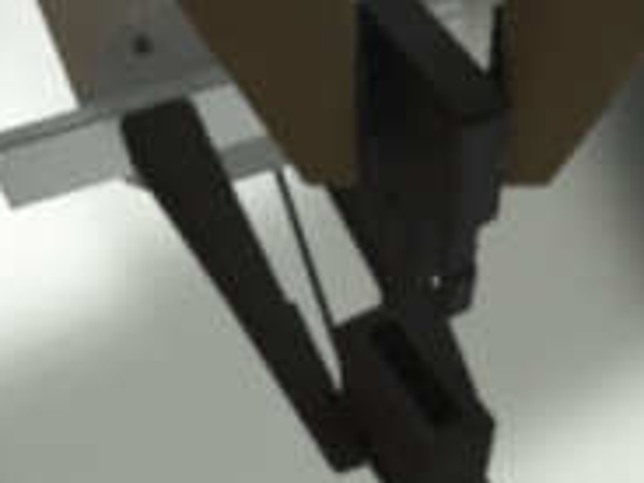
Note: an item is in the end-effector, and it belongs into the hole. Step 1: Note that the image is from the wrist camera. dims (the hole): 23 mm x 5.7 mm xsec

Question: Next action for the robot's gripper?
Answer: Shift the item 0.9 mm left and 8.7 mm towards the camera. Then push it straight in.
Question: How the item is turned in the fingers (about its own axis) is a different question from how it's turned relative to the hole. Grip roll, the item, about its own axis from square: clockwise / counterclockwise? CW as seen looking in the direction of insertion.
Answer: Counterclockwise
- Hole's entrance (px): (414, 372)
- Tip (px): (423, 270)
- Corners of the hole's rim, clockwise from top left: (364, 331), (393, 317), (465, 416), (436, 431)
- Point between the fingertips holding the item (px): (426, 157)
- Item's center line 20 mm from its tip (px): (426, 180)
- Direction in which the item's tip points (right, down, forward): [0.00, 0.45, 0.89]
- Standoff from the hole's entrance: 16.3 mm
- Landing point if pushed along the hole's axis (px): (421, 330)
